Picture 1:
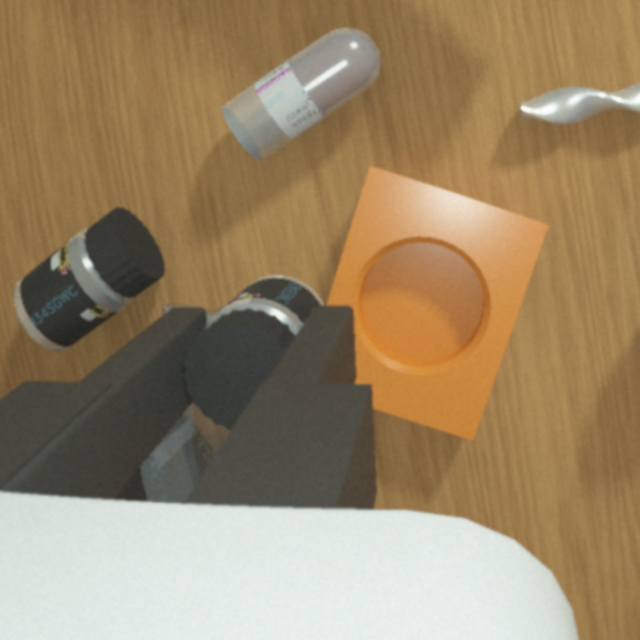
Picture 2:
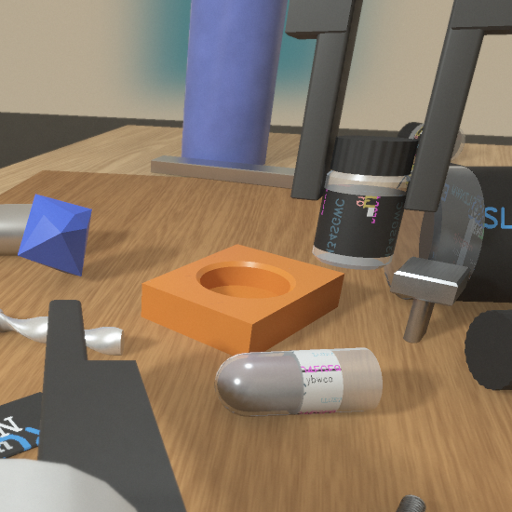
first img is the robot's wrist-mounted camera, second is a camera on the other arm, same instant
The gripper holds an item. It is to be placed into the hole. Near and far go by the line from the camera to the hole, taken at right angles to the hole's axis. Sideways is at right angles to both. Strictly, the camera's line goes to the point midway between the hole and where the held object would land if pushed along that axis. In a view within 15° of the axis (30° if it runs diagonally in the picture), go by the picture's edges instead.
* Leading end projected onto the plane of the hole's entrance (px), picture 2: (343, 292)
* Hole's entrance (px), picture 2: (244, 278)
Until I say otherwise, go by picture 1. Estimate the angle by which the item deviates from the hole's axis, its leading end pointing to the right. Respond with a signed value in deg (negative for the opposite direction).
0
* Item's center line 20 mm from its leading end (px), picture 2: (360, 211)
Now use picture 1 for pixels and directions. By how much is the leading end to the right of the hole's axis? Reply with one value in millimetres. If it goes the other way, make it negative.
-40.4
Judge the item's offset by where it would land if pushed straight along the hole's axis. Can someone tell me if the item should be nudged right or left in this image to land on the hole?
It should be nudged right.
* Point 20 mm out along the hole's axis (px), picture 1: (417, 317)
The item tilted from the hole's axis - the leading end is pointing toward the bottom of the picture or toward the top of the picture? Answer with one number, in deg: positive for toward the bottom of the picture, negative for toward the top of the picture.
-6
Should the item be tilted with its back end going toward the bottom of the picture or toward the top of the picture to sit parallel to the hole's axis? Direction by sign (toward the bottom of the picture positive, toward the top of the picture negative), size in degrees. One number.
-6
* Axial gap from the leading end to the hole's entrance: 14.2 mm
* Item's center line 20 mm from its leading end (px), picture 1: (265, 343)
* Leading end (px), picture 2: (349, 260)
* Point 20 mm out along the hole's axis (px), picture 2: (250, 235)
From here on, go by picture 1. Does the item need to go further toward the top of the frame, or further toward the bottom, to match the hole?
Further toward the top
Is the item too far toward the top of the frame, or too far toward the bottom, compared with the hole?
Too far toward the bottom
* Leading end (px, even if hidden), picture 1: (281, 322)
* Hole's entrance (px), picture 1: (420, 306)
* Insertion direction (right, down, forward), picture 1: [0.00, -0.22, 0.98]
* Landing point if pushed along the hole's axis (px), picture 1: (291, 314)
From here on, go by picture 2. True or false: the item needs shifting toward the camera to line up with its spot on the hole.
False
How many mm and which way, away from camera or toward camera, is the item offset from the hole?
4.0 mm toward the camera.
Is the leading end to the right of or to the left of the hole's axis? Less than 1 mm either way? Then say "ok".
Right
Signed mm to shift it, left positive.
40.3 mm
